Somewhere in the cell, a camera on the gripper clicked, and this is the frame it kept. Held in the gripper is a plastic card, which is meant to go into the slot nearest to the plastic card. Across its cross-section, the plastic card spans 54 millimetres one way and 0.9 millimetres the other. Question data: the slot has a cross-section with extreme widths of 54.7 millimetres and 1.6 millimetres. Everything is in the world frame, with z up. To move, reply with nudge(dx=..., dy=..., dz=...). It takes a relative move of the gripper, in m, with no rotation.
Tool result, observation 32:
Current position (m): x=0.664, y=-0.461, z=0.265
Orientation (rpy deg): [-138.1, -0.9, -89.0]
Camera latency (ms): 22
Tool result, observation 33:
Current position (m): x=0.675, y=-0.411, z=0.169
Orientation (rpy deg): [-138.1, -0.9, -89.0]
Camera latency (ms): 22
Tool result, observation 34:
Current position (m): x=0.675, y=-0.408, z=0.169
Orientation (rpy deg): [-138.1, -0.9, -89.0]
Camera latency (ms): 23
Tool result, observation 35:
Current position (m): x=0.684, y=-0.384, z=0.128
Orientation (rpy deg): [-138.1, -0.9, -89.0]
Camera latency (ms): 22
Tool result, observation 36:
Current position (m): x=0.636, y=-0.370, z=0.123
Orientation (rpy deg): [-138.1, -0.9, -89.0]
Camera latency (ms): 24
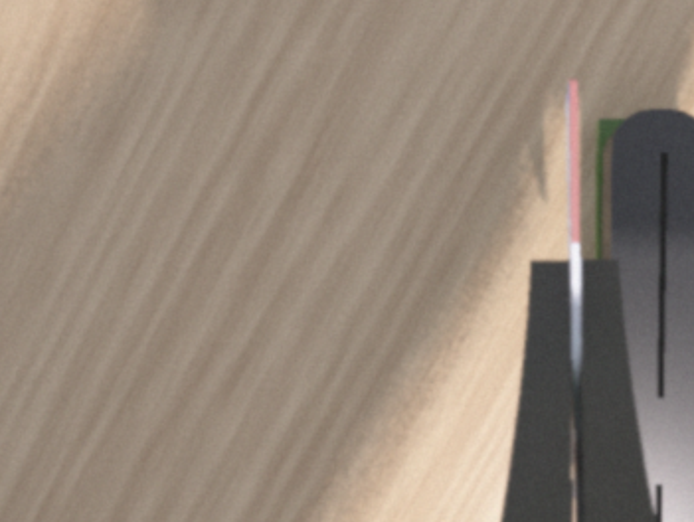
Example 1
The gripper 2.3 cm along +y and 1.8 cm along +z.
nudge(dx=0.000, dy=0.023, dz=0.018)
